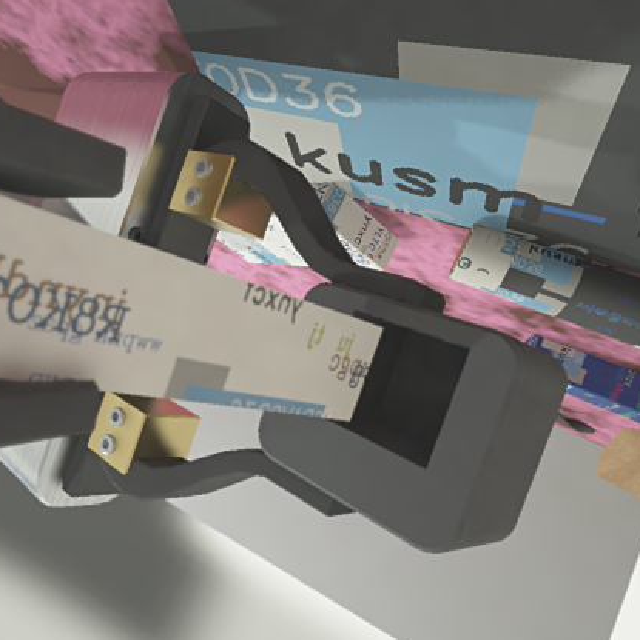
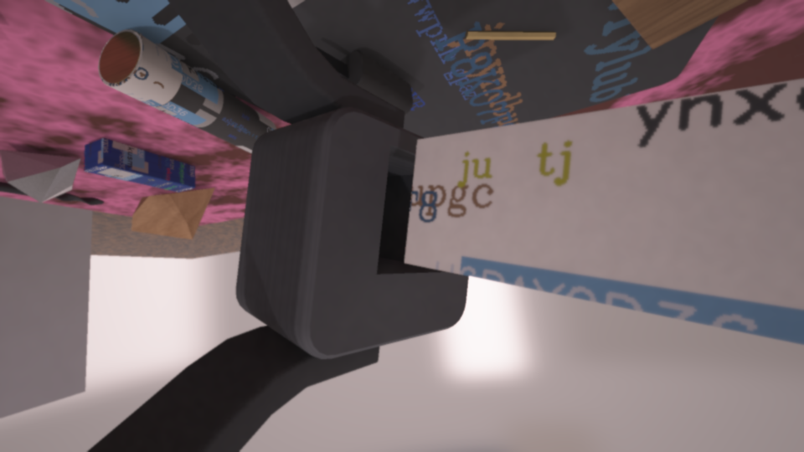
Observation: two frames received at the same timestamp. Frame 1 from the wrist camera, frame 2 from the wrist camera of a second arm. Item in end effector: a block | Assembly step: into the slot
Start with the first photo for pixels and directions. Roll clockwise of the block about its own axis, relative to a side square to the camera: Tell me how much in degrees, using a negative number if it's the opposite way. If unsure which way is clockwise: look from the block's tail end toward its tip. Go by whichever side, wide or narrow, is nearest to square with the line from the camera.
8
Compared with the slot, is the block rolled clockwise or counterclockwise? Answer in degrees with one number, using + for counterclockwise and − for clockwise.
0
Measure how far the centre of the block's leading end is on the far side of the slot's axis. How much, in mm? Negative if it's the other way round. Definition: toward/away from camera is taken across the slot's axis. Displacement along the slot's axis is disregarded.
7.4
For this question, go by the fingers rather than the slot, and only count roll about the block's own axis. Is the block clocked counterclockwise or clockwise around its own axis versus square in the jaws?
Clockwise
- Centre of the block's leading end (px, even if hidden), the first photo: [325, 357]
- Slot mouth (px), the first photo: [387, 383]
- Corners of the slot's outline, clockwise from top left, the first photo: [354, 309], [471, 346], [426, 469], [316, 414]
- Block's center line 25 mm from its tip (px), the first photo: [243, 337]
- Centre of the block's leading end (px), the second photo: [444, 208]
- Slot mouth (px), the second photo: [425, 216]
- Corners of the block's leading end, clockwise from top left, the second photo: [416, 144], [476, 168], [467, 259], [404, 258]
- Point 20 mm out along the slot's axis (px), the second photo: [523, 222]
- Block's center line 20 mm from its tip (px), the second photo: [583, 213]
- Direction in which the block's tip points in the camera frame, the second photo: [-0.72, -0.06, 0.69]
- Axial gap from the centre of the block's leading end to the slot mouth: 10.3 mm
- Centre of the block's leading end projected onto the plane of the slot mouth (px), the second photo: [399, 206]
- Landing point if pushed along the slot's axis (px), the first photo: [353, 364]
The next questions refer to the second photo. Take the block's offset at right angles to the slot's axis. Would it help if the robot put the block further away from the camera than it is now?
Yes
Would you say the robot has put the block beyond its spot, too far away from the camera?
No
